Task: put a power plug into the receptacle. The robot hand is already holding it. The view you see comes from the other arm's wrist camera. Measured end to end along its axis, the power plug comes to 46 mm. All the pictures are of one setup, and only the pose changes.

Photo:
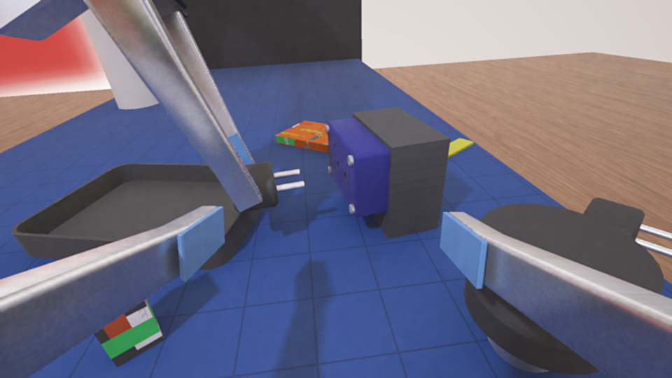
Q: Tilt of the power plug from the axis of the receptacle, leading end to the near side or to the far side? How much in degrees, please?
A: 0°
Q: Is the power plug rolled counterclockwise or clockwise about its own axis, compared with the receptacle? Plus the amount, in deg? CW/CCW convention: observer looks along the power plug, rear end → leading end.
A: 0°
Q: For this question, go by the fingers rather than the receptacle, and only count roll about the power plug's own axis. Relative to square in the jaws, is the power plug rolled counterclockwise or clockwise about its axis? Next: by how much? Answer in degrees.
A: Clockwise, 8°
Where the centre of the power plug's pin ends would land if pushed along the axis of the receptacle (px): (341, 171)
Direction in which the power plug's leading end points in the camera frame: [0.97, -0.17, 0.20]

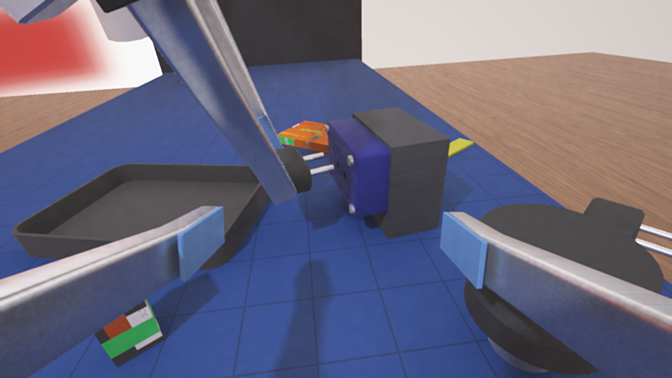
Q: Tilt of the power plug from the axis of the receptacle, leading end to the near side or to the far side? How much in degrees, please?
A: Far side, 7°
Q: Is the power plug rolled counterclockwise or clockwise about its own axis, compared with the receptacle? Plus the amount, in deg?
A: Clockwise, 6°
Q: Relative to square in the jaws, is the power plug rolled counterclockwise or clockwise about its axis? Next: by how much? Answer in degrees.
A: 0°
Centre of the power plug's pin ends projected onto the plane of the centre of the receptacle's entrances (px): (339, 159)
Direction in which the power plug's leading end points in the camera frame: [0.92, -0.25, 0.31]

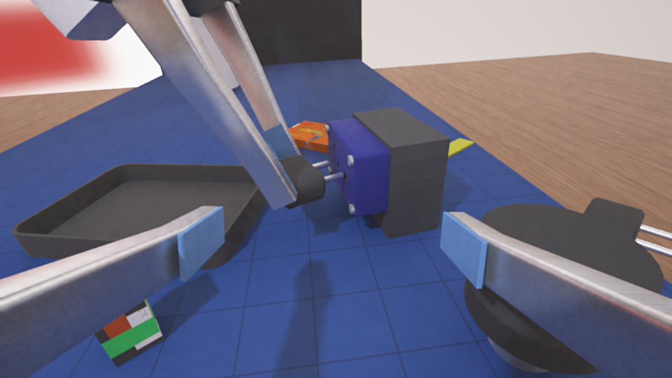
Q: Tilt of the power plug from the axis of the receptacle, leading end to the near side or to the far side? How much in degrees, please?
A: Far side, 18°
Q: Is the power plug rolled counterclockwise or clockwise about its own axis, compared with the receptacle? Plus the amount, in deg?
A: Clockwise, 5°
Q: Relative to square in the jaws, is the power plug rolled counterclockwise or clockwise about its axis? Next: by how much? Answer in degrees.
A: Clockwise, 9°
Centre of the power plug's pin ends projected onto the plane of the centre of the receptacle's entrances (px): (340, 168)
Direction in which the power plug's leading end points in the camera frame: [0.84, -0.26, 0.48]

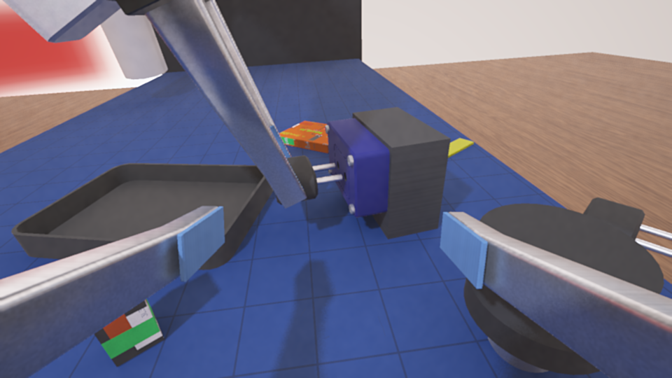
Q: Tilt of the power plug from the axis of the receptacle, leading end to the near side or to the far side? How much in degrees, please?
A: 0°
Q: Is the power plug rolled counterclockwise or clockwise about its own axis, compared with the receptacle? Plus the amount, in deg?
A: 0°
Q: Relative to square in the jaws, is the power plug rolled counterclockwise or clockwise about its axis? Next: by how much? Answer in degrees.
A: 0°
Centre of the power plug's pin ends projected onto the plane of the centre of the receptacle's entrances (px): (341, 170)
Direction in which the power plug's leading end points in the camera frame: [0.97, -0.17, 0.19]

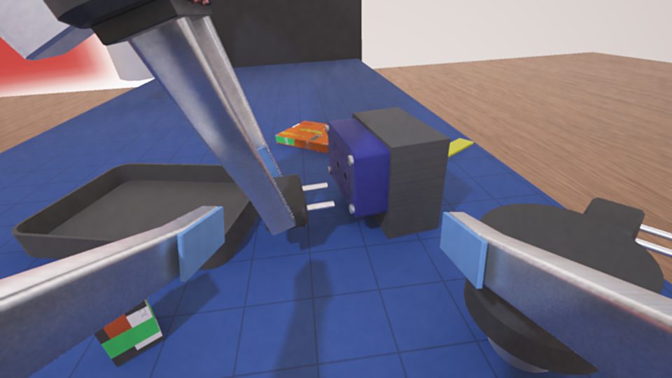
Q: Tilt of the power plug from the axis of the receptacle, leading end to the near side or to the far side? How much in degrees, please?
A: 0°
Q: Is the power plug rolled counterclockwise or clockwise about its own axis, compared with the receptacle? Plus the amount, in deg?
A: Clockwise, 13°
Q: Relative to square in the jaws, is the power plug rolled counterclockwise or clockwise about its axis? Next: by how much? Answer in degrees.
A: Clockwise, 13°
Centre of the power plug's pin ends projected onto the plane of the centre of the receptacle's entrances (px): (347, 191)
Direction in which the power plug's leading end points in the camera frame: [0.97, -0.15, 0.19]

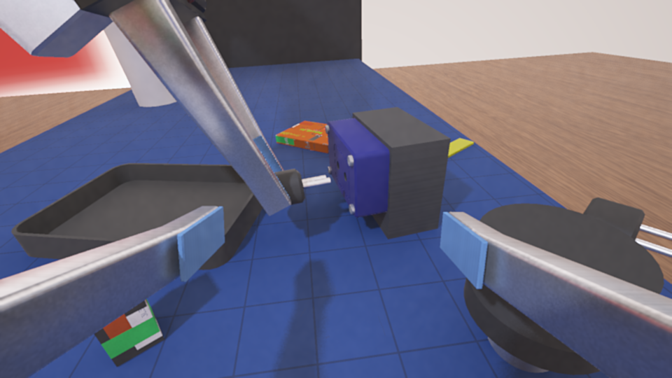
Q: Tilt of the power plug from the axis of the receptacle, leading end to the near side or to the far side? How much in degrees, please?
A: Near side, 3°
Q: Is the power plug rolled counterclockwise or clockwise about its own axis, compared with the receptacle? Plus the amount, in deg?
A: Counterclockwise, 22°
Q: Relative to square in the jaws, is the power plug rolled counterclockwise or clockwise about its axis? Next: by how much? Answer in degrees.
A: Counterclockwise, 15°
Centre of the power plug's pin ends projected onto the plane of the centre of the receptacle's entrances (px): (344, 176)
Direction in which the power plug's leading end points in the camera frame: [0.97, -0.19, 0.15]

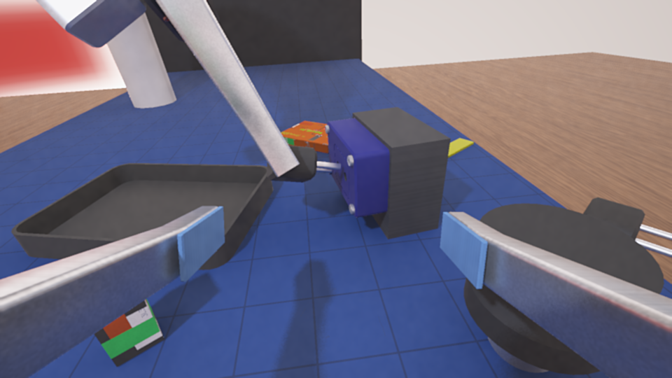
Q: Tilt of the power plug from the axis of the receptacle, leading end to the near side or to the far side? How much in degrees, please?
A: Far side, 7°
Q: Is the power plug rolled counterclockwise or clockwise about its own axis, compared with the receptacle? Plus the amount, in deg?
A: Counterclockwise, 32°
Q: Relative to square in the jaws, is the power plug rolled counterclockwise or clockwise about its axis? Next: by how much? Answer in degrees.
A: Counterclockwise, 12°
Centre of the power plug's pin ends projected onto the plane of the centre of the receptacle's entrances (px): (341, 167)
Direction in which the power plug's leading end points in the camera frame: [0.95, 0.06, 0.32]

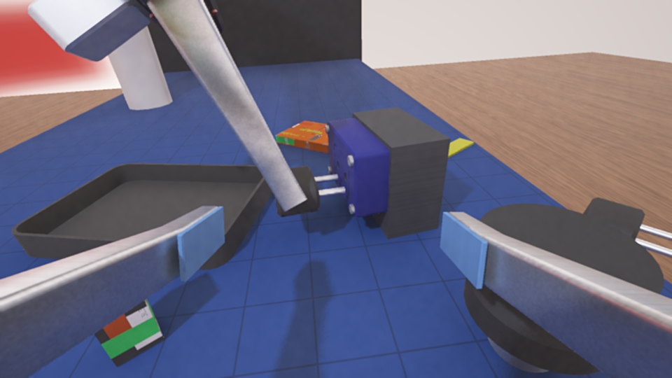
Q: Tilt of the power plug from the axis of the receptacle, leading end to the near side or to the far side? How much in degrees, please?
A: 0°
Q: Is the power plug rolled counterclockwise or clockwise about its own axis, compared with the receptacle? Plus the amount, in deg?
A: 0°
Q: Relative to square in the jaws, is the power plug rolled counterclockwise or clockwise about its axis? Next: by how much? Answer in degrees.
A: Clockwise, 16°
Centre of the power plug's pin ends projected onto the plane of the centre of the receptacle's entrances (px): (345, 182)
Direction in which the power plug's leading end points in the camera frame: [0.97, -0.15, 0.20]
